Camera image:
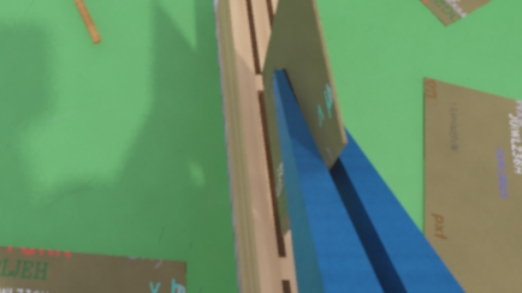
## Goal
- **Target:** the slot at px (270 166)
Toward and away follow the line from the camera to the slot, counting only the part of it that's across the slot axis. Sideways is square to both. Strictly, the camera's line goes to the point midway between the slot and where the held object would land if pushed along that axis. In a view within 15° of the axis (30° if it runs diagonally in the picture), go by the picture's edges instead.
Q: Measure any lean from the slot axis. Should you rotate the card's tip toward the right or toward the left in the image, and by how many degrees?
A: Toward the left, 3°

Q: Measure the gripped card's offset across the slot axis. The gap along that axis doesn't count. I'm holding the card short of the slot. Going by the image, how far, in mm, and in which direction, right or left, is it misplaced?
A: 2.6 mm, left

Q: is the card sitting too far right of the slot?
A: no

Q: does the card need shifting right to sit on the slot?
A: yes

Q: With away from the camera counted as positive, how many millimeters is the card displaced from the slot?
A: 2.9 mm

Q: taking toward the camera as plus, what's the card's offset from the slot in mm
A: -2.9 mm

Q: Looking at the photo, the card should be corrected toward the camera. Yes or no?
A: Yes
